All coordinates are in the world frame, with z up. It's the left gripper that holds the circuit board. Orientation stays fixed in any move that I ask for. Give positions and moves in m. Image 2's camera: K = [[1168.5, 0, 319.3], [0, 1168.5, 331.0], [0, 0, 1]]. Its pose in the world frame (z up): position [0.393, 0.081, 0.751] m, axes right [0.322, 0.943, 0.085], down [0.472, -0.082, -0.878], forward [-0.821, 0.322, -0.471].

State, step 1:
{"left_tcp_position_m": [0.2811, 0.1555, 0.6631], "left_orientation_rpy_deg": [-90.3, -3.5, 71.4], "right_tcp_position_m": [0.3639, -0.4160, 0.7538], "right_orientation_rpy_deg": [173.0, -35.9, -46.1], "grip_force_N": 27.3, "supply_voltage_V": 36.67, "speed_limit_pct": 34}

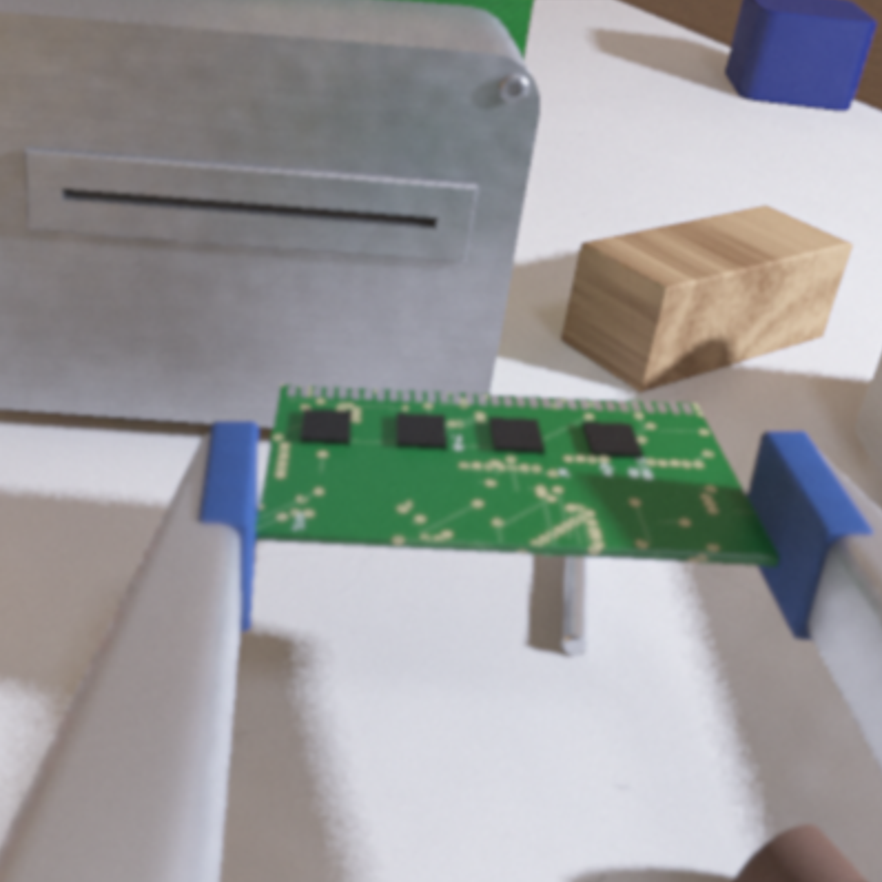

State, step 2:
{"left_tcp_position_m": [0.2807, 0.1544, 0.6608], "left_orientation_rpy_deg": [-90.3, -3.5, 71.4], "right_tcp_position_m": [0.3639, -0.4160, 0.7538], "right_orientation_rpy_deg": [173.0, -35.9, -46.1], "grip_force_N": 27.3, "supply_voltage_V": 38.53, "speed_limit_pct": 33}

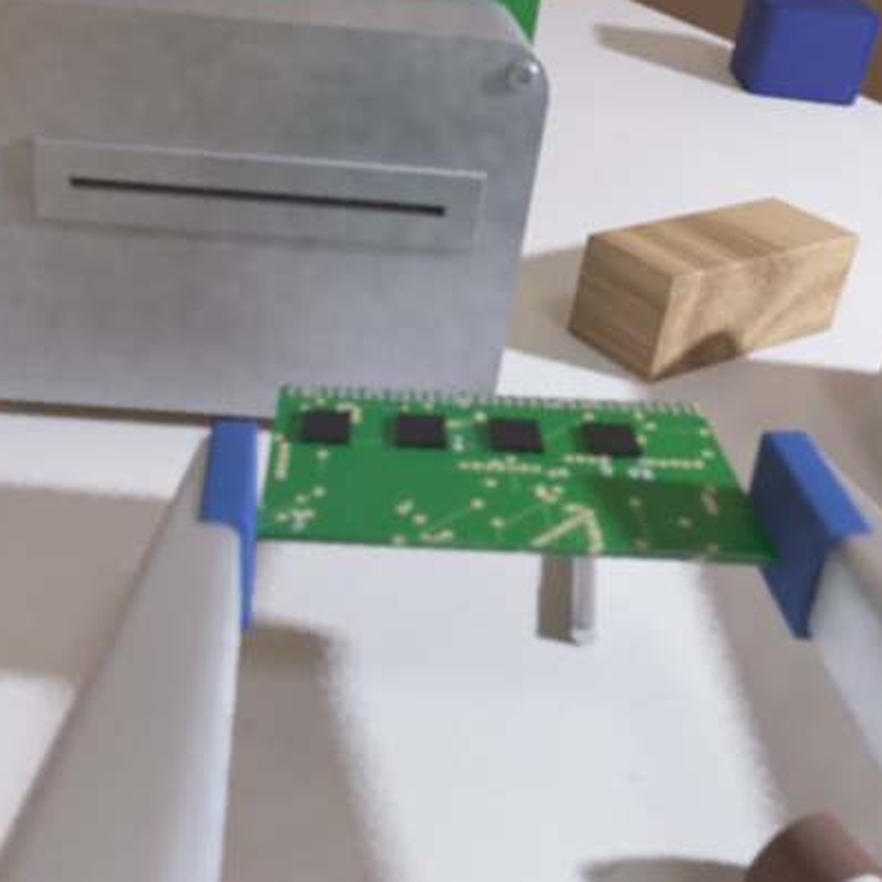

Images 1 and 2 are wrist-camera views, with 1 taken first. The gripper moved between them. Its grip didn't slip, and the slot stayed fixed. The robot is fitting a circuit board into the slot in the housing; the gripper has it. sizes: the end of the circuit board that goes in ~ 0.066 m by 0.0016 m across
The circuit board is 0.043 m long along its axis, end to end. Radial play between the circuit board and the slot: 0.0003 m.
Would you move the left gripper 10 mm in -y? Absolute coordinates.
[0.2807, 0.1444, 0.6608]
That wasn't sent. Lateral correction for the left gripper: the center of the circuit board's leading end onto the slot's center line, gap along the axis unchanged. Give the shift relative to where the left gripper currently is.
[-0.0125, -0.0370, 0.0175]
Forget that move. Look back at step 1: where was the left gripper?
[0.2811, 0.1555, 0.6631]
